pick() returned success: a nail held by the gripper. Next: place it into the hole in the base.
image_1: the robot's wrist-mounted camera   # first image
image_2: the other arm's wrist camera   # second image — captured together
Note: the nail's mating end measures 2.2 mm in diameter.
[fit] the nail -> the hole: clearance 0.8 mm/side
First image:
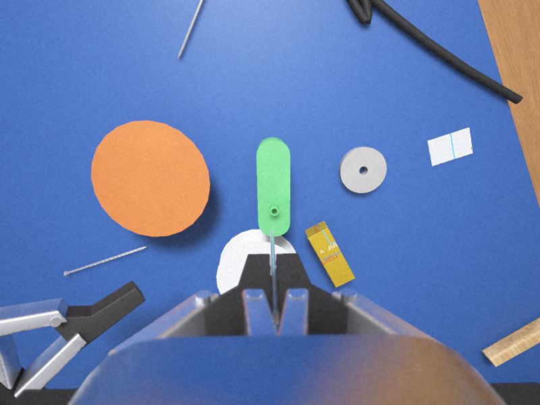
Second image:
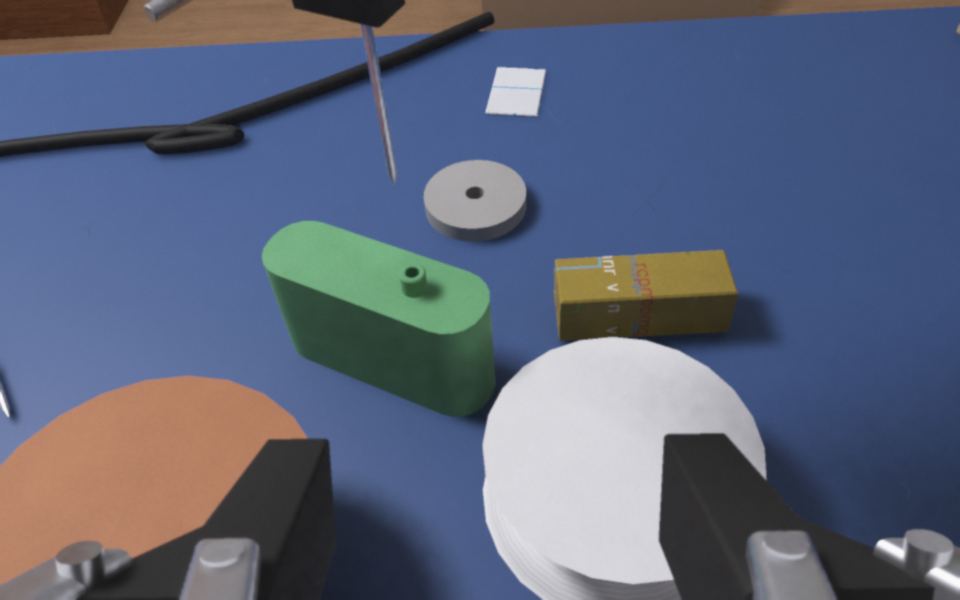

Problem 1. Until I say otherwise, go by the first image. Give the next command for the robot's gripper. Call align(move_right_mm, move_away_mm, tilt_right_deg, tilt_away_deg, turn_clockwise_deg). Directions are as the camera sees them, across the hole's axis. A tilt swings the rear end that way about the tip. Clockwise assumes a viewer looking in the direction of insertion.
align(2.3, -0.8, 0, 0, 0)
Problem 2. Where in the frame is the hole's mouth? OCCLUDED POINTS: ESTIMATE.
(274, 211)
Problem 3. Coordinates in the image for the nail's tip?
(272, 229)
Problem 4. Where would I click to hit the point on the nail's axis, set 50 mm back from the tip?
(273, 273)
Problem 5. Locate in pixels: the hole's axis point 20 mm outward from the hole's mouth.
(275, 221)
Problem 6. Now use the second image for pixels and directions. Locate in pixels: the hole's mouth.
(412, 272)
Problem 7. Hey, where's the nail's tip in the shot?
(394, 184)
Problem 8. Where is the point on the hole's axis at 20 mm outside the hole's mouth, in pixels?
(402, 215)
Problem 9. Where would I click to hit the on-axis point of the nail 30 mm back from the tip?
(374, 69)
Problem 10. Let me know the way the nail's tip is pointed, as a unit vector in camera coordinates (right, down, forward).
[0.05, 0.65, 0.76]
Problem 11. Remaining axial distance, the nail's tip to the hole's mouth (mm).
32 mm
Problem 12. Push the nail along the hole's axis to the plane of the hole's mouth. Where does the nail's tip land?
(410, 279)
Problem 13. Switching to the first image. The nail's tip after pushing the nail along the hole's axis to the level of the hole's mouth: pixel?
(271, 212)
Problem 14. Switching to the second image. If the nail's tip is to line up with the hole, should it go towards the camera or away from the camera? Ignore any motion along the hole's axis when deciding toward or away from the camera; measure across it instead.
away
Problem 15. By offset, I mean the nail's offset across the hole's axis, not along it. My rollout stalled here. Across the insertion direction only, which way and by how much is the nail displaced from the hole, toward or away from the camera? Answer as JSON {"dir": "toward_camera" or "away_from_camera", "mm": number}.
{"dir": "toward_camera", "mm": 2}
